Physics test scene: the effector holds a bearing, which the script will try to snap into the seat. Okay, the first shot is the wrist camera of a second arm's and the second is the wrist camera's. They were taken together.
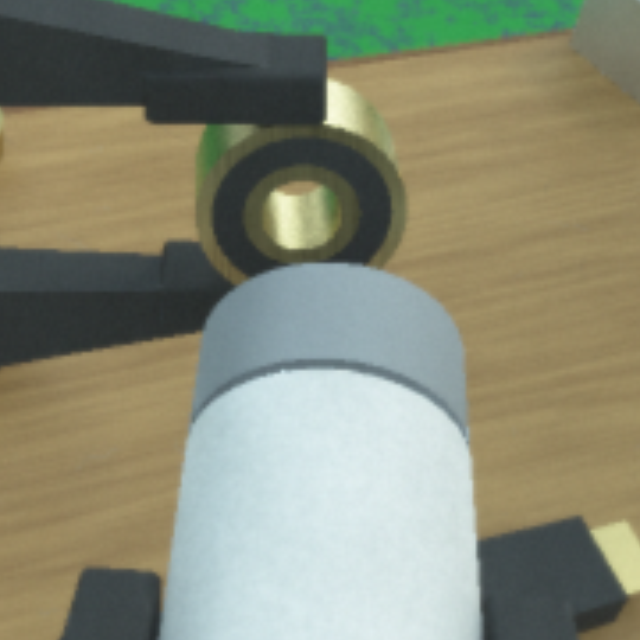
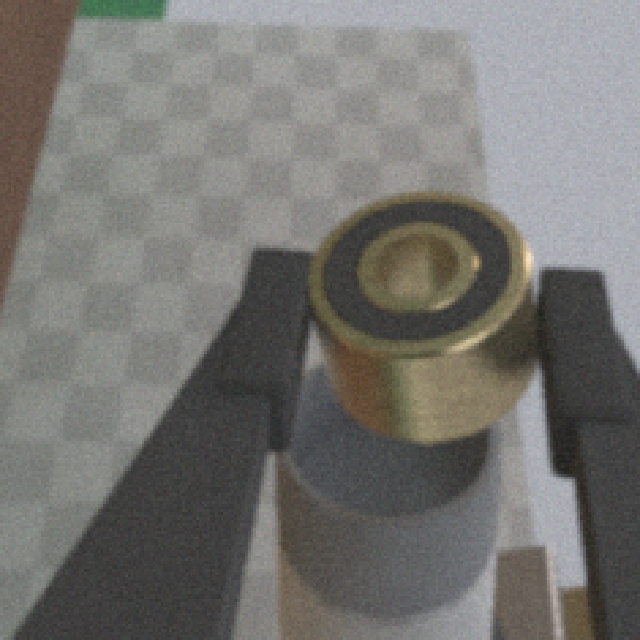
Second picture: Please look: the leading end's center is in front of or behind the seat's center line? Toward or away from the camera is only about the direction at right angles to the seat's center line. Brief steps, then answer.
The second picture: leading end at (431, 345), seat at (388, 427)
The first picture: leading end at (301, 215), seat at (331, 353)
Let g be the gap along the axis, d the offset away from the second picture's camera, and s the offset to the right in the second picture
s ≈ 3.8 mm
In the second picture it looks 6.8 mm out along the axis: 0.7 g + 0.71 d - 0.02 s = 6.8
In the first picture it looks -3.2 mm across the axis (right is positive): 1.0 d + 0.01 s = -3.2
Solving: g = 13.1 mm, d = -3.2 mm
Final answer: In front
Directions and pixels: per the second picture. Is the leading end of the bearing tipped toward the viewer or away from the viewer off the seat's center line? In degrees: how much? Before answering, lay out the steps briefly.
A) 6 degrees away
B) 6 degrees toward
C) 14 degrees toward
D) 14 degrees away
Leading end at (431, 345)
10 mm back along its center line: (415, 261)
If it were straight, that would be at (435, 252)
The difference has a component of 8.1 px toward the viewer
At about 7.35 px/mm, that's 8.1 / 7.35 = 1.1 mm
Its rear end leans asin(1.1 / 10) = 6° that way, so its leading end points away from the viewer
Final answer: A
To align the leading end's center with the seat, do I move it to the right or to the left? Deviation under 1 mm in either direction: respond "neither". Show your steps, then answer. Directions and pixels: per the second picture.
Leading end at (431, 345), seat at (388, 427)
Gap along the axis ≈ 13.1 mm
Pushed straight in, it lands at (427, 457)
Its miss has a component of 39.8 px to the right
Scale that way ≈ 10.38 px/mm
Offset = 39.8 / 10.38 = 3.8 mm
Final answer: Left
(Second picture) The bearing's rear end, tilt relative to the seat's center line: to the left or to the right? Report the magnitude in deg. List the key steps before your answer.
Leading end at (431, 345)
10 mm back along its center line: (415, 261)
If it were straight, that would be at (435, 252)
The difference has a component of 19.5 px to the left
At about 11.48 px/mm, that's 19.5 / 11.48 = 1.7 mm
Its rear end leans asin(1.7 / 10) = 10° that way, so its leading end points to the right
Final answer: Left, 10 degrees
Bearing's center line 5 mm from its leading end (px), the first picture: (298, 187)
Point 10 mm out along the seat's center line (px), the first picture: (334, 271)
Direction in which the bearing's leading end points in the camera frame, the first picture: [0.02, 0.48, -0.88]
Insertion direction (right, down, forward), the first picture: [-0.09, 0.62, -0.78]
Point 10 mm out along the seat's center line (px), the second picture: (390, 344)
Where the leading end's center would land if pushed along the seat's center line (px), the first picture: (294, 320)
